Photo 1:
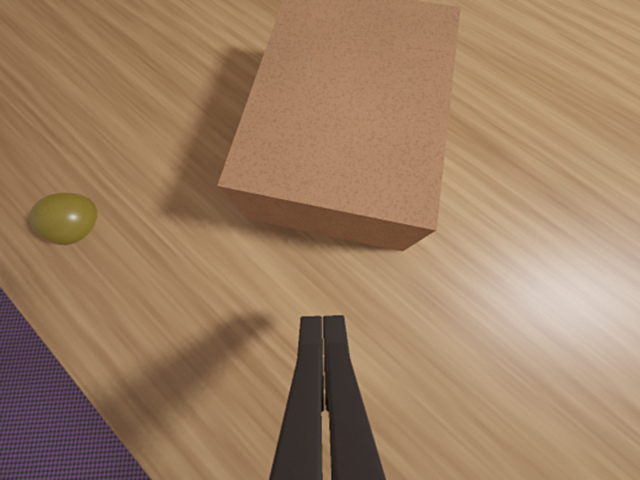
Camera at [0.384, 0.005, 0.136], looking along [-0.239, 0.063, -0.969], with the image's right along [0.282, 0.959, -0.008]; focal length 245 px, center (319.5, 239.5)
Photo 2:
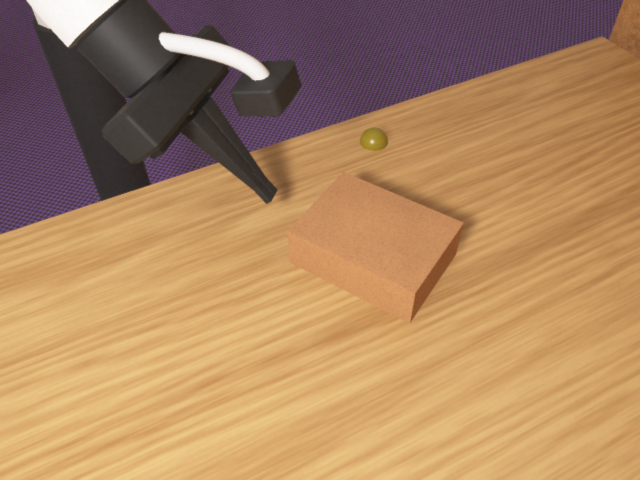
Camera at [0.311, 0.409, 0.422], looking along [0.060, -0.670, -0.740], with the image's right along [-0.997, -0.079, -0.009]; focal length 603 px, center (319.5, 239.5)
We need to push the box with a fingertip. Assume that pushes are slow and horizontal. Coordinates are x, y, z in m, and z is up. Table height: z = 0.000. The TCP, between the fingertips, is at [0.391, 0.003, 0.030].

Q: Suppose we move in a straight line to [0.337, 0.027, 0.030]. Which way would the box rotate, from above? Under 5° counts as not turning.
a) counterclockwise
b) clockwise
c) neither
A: c

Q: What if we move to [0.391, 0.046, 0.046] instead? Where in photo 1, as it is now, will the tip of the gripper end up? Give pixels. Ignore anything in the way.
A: [437, 288]

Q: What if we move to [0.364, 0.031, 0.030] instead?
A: [365, 240]
